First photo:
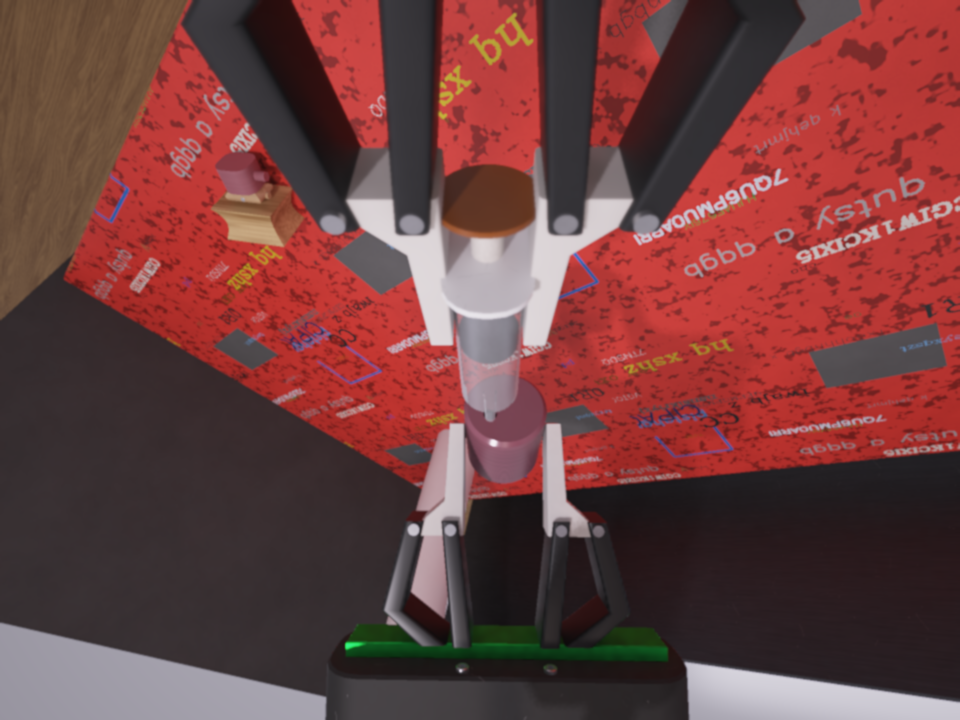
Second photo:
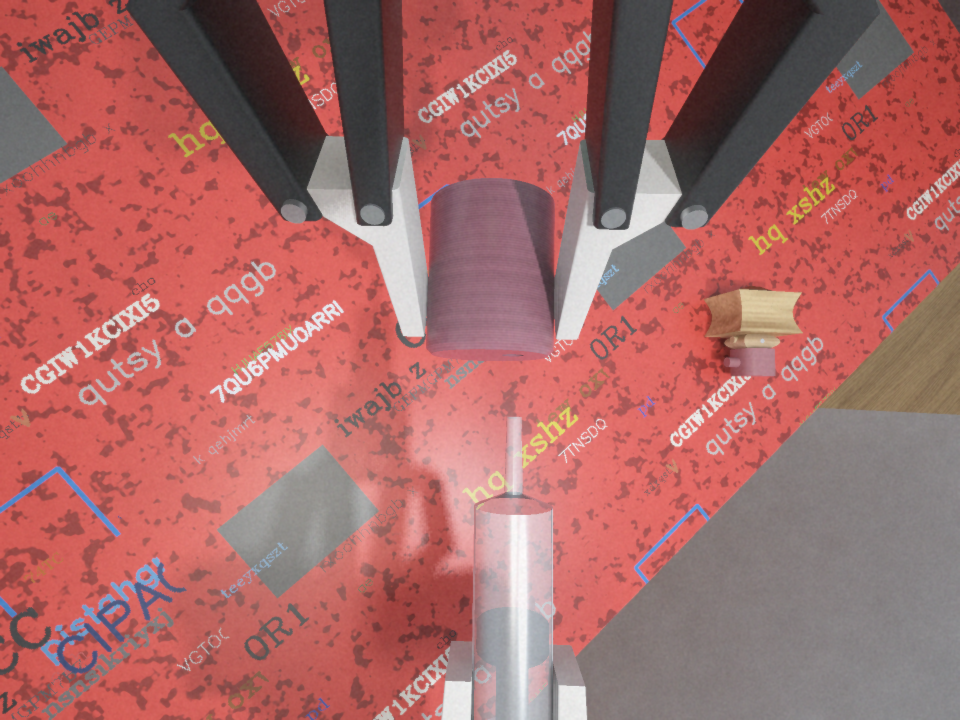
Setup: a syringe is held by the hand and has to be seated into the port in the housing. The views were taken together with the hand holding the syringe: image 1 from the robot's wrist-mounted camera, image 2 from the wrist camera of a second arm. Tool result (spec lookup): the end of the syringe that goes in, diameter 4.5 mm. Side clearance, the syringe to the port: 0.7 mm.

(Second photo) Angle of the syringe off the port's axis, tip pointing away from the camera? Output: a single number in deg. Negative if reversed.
-0.1
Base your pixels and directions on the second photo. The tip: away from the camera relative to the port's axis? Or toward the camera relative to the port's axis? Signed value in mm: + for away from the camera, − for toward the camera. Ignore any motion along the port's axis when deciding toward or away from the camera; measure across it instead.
-10.4
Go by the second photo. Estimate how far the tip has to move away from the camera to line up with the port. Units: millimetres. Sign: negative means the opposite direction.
10.4
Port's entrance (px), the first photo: (490, 413)
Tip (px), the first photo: (490, 417)
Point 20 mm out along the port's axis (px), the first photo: (490, 388)
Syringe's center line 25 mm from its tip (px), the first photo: (489, 382)
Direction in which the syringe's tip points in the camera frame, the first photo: [0.03, 0.57, 0.82]
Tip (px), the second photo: (514, 416)
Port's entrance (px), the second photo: (512, 355)
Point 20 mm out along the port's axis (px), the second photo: (511, 429)
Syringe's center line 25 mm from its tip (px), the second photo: (513, 520)
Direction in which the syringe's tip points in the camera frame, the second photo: [0.01, -1.00, 0.09]
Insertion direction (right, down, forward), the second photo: [0.02, -1.00, 0.09]
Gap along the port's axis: 16.3 mm
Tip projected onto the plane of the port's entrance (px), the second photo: (515, 351)
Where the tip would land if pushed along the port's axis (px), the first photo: (490, 436)
